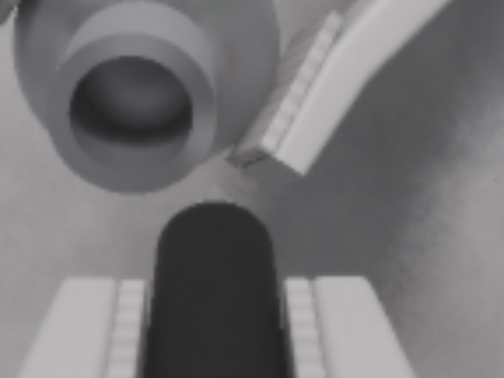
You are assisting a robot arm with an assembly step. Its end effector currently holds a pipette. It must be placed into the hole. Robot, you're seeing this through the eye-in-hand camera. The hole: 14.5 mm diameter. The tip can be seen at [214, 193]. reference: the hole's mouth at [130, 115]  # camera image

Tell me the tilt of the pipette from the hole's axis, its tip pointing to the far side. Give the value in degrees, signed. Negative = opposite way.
0

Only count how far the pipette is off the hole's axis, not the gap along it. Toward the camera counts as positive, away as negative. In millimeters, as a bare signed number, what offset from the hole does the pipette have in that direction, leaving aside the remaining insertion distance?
-8.8

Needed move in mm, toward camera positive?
8.8 mm

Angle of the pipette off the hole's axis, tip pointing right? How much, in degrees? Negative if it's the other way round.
0

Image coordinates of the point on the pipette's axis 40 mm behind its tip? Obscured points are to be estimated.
[215, 366]

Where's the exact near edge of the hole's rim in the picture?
[135, 56]

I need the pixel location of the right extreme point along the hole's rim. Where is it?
[192, 120]

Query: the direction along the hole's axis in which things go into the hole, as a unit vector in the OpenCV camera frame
[0.02, -0.51, 0.86]

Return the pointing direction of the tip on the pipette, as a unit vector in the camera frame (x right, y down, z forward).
[0.02, -0.51, 0.86]

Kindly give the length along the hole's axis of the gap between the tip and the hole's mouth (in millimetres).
0.1 mm

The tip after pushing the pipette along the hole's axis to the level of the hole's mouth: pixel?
[214, 192]
